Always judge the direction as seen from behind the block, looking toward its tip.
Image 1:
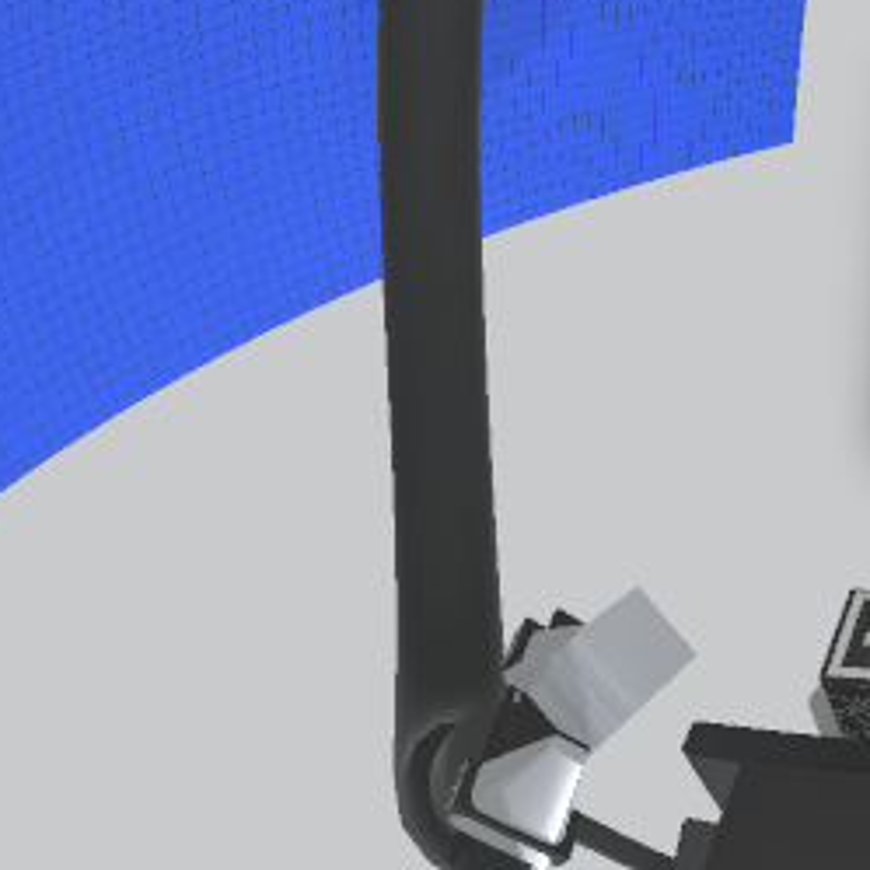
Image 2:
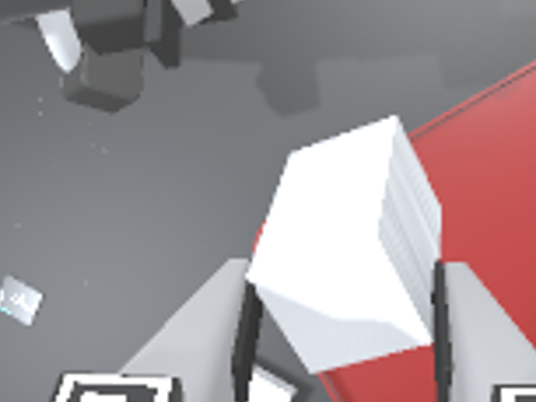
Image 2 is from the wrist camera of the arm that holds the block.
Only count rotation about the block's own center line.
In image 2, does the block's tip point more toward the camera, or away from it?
away

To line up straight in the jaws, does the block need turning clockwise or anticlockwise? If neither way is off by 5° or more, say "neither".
clockwise

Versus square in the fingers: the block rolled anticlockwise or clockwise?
anticlockwise
